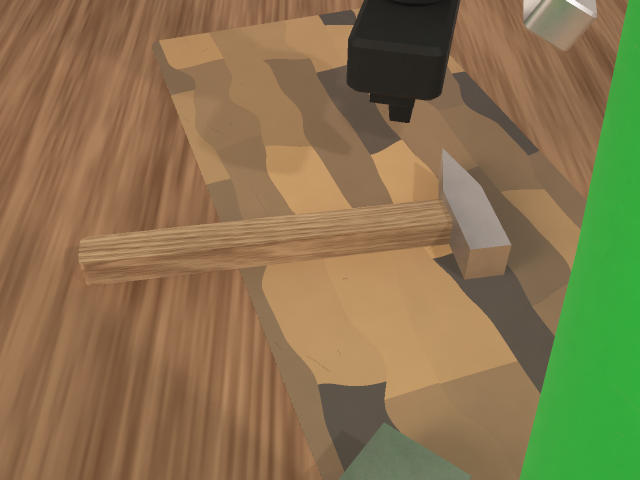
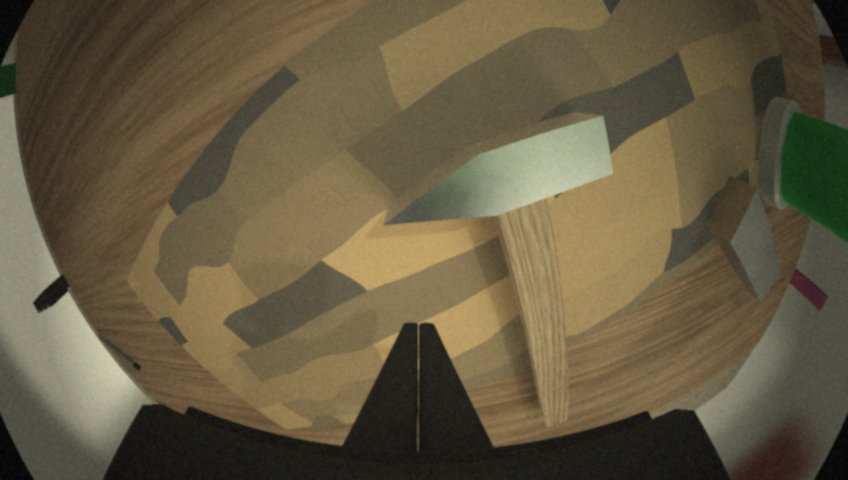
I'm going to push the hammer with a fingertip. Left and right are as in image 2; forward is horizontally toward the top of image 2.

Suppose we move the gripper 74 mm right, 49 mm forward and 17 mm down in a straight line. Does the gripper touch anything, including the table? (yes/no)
no
